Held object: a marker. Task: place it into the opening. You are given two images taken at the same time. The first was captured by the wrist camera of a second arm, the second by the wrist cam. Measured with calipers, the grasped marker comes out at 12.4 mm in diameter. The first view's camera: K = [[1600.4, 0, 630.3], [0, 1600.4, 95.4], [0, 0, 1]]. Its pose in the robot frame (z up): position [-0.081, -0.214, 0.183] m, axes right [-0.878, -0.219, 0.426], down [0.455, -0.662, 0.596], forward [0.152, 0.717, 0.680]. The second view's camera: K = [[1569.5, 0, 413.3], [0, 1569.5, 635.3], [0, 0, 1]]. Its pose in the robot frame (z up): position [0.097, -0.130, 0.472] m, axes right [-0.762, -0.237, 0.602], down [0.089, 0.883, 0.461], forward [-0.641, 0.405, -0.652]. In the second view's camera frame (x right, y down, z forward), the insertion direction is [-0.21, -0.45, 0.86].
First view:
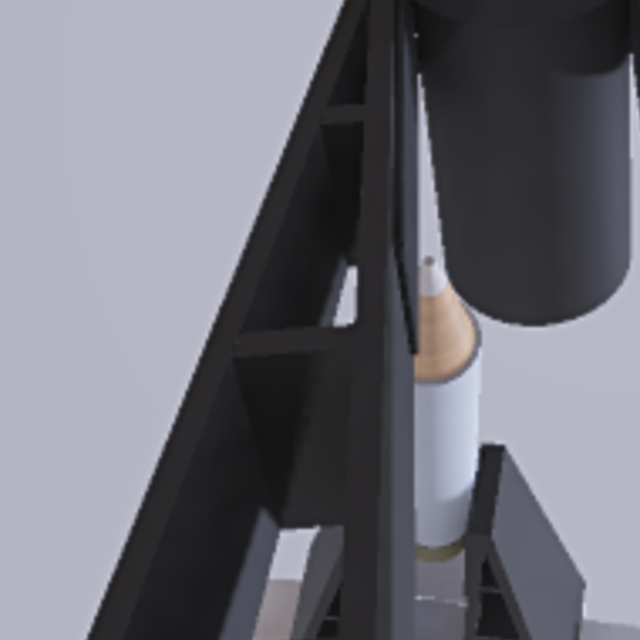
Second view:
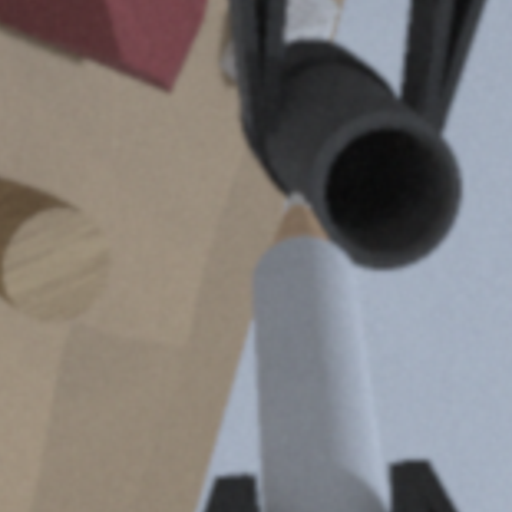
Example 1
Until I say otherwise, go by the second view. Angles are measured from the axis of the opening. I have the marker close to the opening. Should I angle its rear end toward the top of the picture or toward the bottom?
Top

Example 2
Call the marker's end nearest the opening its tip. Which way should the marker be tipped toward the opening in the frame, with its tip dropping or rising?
dropping

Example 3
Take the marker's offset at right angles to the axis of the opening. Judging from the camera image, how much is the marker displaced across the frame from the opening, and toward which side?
12.1 mm toward the left

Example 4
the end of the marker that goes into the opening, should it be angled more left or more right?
left

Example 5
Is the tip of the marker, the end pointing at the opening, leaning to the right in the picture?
Yes

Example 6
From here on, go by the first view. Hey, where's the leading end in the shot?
(428, 261)

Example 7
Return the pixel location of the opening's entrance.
(538, 253)

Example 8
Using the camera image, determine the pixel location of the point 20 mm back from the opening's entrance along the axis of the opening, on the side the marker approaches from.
(545, 365)

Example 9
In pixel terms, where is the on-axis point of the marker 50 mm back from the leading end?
(432, 420)

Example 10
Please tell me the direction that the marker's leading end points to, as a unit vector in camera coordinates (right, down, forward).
[0.10, -0.52, -0.85]

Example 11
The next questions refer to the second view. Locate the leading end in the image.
(295, 197)

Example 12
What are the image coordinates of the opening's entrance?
(386, 192)

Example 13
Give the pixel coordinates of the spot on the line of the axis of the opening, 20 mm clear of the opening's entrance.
(419, 227)

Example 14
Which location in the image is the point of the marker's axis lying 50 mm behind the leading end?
(317, 422)

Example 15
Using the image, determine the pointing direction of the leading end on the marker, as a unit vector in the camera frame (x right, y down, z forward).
[-0.10, -0.68, 0.73]

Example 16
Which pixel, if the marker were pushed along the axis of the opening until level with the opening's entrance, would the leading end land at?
(294, 195)

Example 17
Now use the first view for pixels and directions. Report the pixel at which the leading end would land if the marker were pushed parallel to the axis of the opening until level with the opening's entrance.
(427, 253)
